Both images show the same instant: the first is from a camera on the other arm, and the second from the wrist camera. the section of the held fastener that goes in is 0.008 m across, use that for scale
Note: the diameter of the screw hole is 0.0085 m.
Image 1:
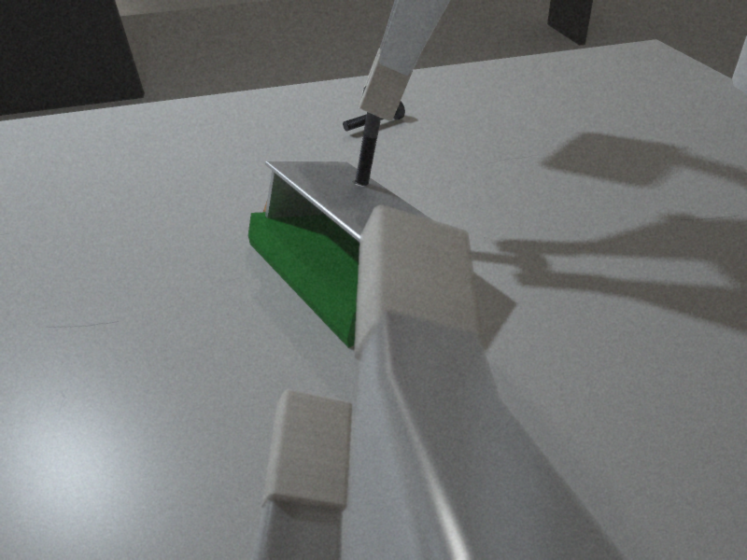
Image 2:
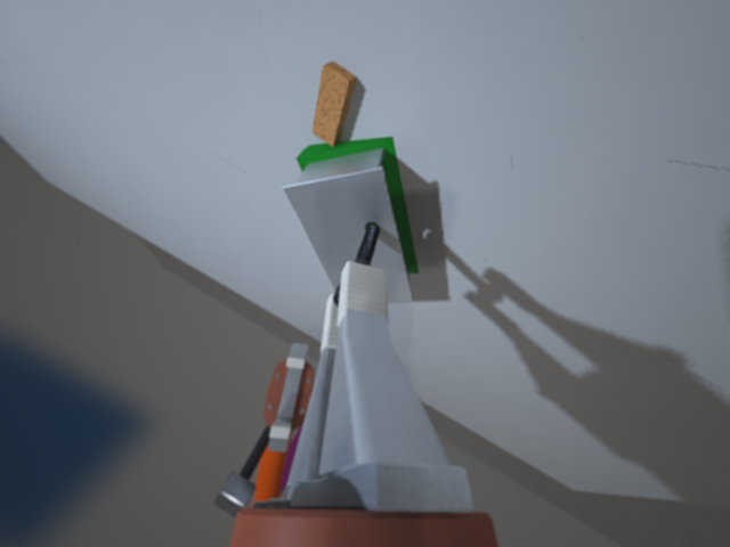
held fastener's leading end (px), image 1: (361, 182)
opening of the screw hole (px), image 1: (359, 183)
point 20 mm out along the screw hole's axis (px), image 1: (367, 148)
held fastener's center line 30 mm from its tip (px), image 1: (371, 130)
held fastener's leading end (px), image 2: (373, 229)
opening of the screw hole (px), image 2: (372, 228)
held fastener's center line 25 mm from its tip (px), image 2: (363, 261)
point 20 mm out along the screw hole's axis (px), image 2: (366, 251)
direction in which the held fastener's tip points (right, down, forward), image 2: [0.22, -0.71, 0.67]
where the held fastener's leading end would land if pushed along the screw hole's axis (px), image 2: (373, 228)
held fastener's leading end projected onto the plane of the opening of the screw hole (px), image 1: (361, 183)
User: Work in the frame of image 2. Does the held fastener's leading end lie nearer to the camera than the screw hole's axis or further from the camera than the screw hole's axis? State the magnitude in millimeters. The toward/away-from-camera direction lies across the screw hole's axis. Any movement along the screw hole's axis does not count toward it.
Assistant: further, 0.2 mm
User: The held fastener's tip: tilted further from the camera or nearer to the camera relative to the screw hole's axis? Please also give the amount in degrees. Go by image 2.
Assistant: nearer, 3 degrees
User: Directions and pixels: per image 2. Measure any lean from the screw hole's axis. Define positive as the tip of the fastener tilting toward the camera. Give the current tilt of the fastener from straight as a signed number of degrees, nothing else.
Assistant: 3
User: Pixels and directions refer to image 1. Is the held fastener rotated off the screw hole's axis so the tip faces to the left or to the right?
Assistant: right
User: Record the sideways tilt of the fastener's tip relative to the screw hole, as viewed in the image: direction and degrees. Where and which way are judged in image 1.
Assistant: Right, 2°
